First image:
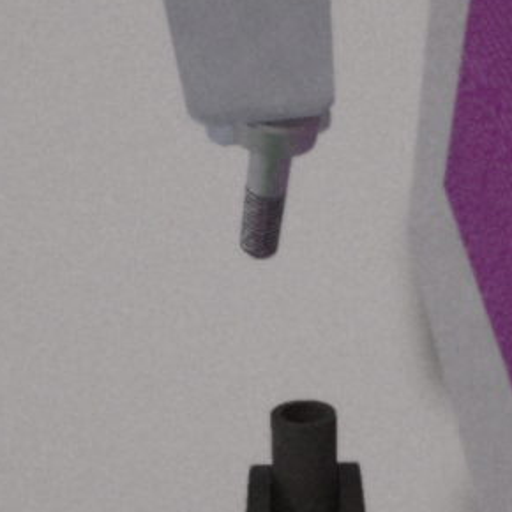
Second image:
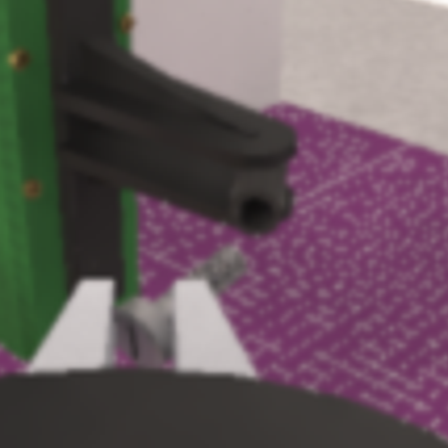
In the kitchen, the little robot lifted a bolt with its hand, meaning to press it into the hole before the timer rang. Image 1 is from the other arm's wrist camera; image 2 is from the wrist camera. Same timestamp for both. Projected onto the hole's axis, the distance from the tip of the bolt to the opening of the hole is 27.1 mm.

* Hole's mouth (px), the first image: (303, 413)
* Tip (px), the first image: (258, 247)
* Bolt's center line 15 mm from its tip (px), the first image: (269, 167)
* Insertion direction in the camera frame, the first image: [0.02, 0.99, 0.14]
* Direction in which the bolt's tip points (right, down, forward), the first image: [-0.15, 0.75, 0.65]
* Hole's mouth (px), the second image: (255, 213)
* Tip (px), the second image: (235, 259)
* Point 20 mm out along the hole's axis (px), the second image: (244, 268)
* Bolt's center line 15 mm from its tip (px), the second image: (175, 308)
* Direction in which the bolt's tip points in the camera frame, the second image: [0.68, -0.51, 0.53]
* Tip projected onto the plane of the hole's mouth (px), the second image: (250, 185)
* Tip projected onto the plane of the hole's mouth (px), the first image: (264, 417)
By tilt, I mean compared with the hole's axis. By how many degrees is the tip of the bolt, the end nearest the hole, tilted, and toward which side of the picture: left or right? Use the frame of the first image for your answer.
7.9° to the left
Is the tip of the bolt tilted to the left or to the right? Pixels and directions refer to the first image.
The tip is tilted to the left.
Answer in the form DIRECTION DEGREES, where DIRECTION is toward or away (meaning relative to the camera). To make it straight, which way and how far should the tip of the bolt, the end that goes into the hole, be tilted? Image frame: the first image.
toward 33.7
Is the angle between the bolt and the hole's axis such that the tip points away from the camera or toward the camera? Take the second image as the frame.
Toward
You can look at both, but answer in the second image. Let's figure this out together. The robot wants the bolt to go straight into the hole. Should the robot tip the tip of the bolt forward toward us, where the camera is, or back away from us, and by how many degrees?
Back away from us, 15.4 degrees.
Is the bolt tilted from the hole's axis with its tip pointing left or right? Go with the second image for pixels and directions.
Right
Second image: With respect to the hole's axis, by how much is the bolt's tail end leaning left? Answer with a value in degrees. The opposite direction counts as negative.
31.3
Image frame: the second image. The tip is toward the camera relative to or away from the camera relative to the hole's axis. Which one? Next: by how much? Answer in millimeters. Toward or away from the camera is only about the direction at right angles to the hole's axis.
Toward, 6 mm
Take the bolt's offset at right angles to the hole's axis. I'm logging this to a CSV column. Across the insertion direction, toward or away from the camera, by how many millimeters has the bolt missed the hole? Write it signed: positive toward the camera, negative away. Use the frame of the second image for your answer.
6
